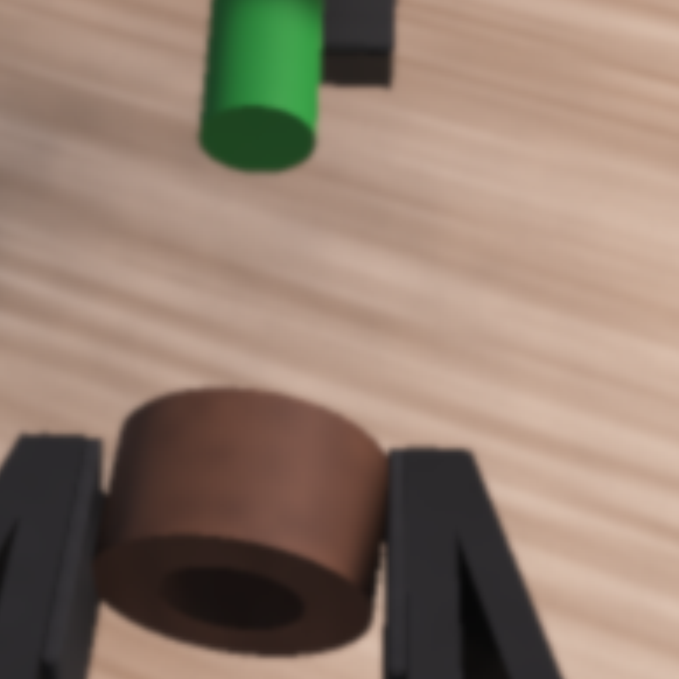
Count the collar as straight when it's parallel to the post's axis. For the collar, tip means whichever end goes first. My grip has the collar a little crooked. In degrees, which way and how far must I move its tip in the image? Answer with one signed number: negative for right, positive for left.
6°

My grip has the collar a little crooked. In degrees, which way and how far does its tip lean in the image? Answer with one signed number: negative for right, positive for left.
-6°

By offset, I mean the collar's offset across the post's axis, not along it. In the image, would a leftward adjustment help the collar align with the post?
Yes

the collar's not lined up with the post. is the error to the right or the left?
to the right

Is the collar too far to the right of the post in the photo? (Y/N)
Y
